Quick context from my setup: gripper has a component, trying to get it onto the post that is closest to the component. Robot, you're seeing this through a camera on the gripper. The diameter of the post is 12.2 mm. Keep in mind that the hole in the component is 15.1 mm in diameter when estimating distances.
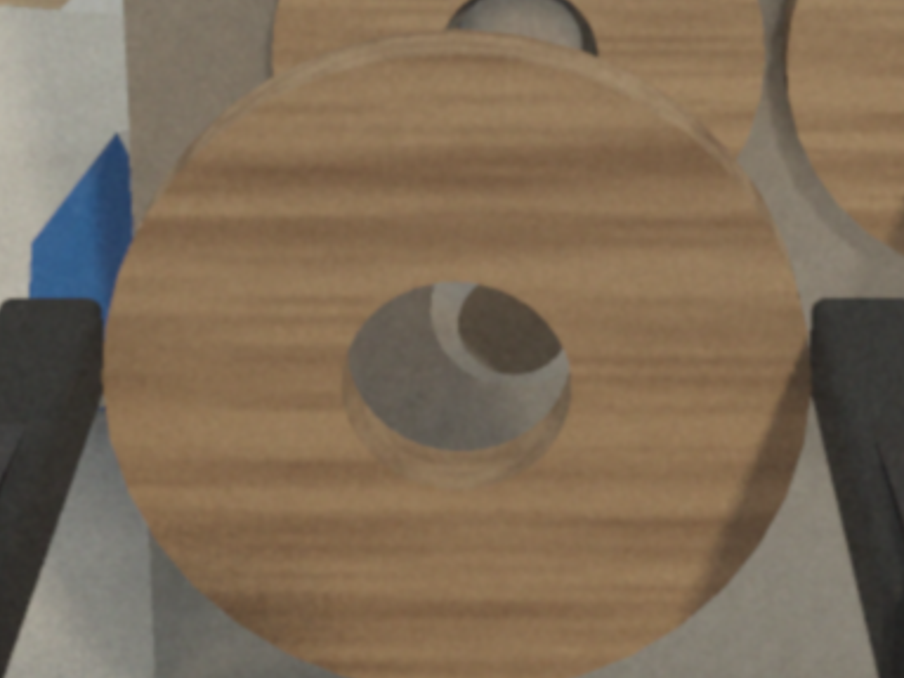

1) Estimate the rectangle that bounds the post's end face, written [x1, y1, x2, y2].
[458, 273, 569, 374]
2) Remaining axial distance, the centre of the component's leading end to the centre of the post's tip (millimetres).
10.3 mm
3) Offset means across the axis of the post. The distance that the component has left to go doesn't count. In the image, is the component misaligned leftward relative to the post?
Yes
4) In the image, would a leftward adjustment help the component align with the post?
No
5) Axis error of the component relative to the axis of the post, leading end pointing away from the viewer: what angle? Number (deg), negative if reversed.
0.2
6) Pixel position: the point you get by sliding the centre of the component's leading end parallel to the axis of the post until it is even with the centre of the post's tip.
(463, 281)
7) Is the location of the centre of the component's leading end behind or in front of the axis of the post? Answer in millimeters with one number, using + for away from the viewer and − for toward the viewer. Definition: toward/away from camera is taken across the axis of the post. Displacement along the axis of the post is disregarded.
-3.3
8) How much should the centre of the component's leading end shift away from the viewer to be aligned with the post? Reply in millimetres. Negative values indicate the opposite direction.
3.3
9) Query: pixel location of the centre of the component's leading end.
(459, 351)
